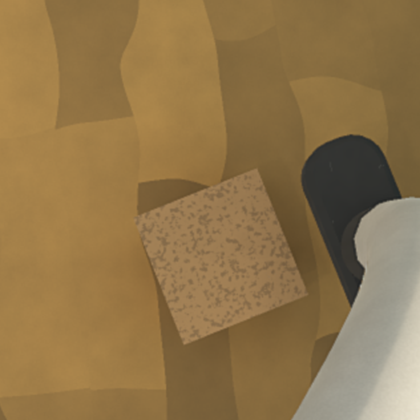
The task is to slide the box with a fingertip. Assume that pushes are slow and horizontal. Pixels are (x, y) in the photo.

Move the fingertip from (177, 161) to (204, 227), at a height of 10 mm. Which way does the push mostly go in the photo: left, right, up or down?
down

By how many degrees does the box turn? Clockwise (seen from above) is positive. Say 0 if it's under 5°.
0
